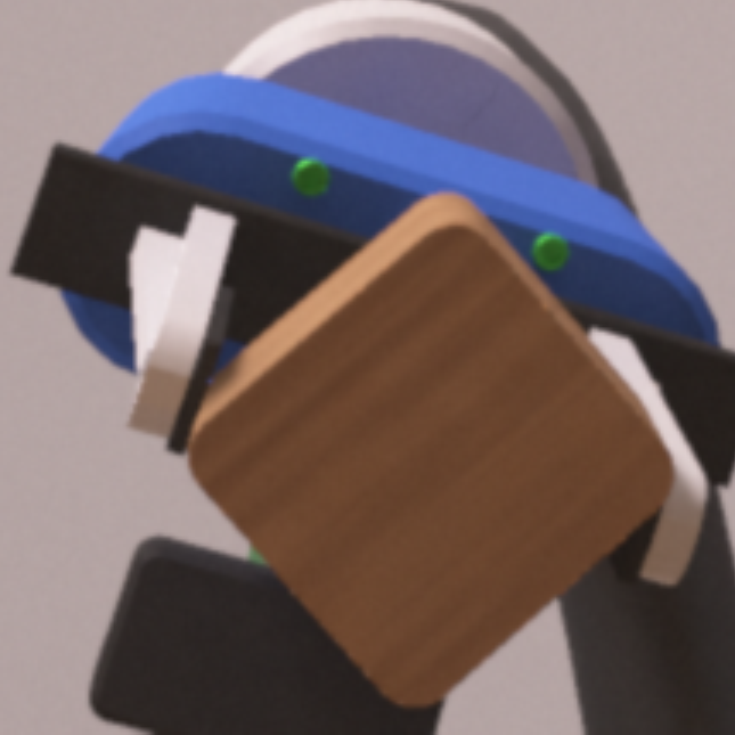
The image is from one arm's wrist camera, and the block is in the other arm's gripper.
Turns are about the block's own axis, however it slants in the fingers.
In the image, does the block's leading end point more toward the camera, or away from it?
Toward
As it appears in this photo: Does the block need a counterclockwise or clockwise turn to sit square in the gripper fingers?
Counterclockwise
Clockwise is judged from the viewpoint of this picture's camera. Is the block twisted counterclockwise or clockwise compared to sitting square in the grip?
Clockwise
